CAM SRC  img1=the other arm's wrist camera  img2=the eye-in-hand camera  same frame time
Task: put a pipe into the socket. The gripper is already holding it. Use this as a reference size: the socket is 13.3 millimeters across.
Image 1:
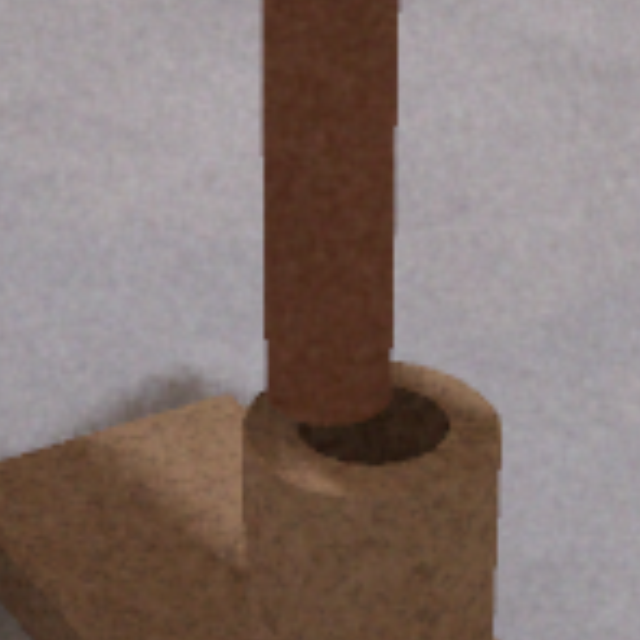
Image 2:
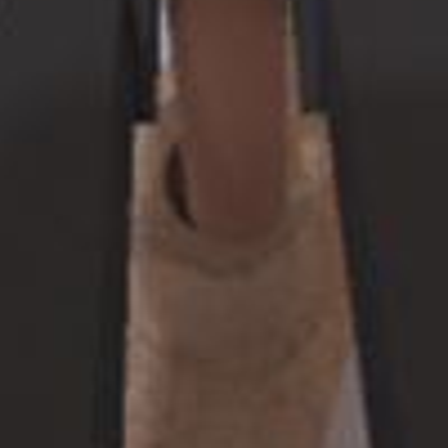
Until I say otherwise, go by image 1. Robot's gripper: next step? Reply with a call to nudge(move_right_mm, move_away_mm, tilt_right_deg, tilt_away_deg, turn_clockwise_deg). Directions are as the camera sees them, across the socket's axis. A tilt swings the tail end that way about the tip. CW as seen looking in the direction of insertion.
nudge(3.8, -0.8, 0, 0, 0)
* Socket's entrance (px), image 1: (372, 423)
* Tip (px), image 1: (328, 392)
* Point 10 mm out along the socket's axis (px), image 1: (373, 320)
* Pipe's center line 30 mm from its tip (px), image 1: (329, 63)
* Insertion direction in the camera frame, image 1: [-0.05, 0.81, 0.58]
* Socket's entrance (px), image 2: (221, 175)
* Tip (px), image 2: (237, 196)
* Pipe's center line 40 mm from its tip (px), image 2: (227, 29)
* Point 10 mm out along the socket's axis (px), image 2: (219, 139)
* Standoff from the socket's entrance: 2.5 mm
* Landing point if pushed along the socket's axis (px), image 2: (237, 205)
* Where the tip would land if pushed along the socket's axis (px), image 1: (328, 417)
